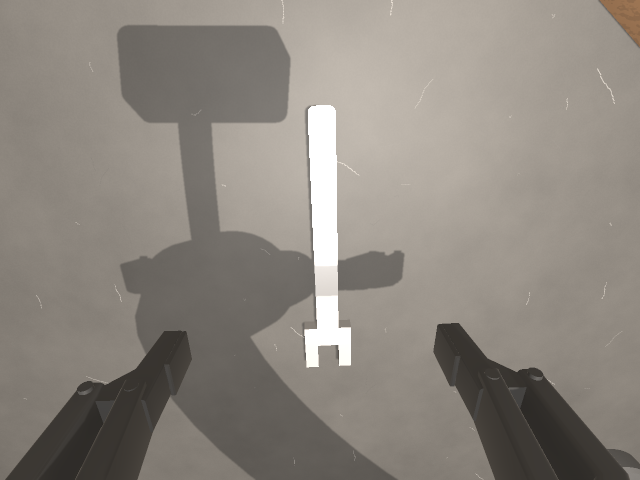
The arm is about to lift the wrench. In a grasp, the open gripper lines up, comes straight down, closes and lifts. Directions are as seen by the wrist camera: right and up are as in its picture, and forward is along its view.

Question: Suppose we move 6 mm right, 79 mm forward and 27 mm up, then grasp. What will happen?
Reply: It's held firmly, and lifts cleanly.

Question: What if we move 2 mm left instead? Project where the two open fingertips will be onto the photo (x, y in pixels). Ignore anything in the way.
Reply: (185, 344) and (430, 337)

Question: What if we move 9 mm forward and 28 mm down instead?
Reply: (197, 399) and (428, 391)

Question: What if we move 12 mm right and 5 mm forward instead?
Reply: (220, 341) and (456, 334)

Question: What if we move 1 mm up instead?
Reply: (189, 343) and (434, 336)

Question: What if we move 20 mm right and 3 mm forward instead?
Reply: (236, 343) and (476, 336)

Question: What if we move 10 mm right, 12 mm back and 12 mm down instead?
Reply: (203, 384) and (471, 375)

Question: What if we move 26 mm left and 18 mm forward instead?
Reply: (150, 333) and (370, 327)
